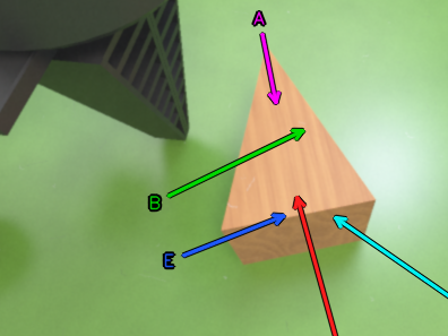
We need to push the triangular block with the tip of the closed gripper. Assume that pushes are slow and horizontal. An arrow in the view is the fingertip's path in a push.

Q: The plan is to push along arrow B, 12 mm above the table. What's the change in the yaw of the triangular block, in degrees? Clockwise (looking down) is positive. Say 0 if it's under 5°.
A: 29
